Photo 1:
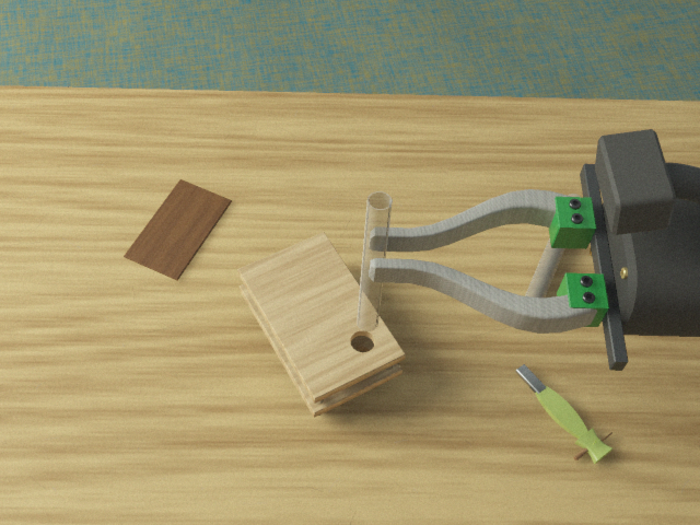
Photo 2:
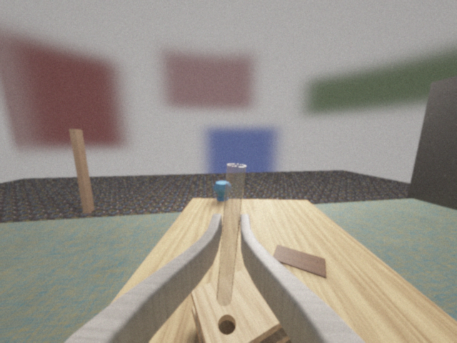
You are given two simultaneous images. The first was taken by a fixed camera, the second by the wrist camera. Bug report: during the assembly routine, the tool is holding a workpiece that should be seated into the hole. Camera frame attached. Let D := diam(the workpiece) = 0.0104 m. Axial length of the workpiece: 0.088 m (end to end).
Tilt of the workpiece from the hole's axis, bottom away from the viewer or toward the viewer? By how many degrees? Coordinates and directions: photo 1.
5° toward
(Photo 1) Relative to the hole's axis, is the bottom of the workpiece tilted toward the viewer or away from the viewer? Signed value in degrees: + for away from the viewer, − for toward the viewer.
-5
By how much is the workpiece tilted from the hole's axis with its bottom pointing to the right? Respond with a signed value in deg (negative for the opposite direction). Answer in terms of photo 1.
1
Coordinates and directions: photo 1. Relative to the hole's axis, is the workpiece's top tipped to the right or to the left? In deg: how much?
1° left
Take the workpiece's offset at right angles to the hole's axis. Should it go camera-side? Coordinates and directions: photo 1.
No.
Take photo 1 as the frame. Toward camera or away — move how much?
2 mm away from the camera.
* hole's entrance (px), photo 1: (362, 341)
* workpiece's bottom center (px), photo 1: (367, 322)
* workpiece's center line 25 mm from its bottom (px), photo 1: (370, 291)
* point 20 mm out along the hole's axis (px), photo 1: (365, 321)
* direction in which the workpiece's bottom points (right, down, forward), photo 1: [-0.04, 0.62, 0.78]
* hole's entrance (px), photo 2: (227, 324)
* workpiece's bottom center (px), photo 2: (224, 298)
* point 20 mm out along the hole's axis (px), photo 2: (227, 299)
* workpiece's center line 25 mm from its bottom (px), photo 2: (227, 264)
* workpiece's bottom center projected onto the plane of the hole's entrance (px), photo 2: (224, 325)
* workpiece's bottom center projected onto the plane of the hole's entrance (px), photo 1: (364, 344)
